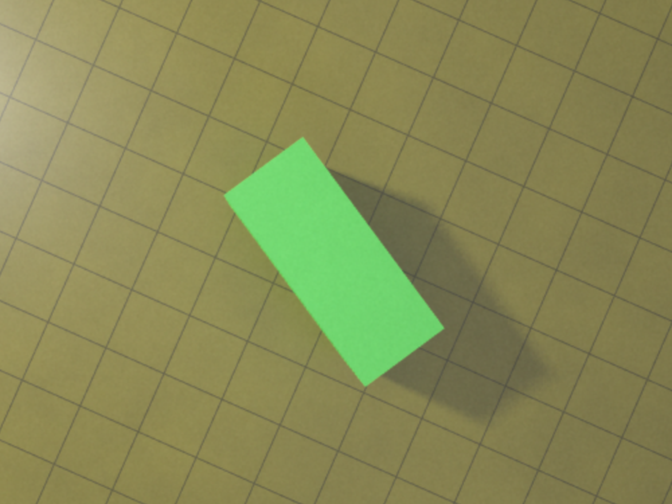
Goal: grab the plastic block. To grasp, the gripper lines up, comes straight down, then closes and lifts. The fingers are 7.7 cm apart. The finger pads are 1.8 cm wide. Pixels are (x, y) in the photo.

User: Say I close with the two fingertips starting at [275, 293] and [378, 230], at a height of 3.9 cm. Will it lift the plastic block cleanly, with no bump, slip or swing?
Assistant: Yes.
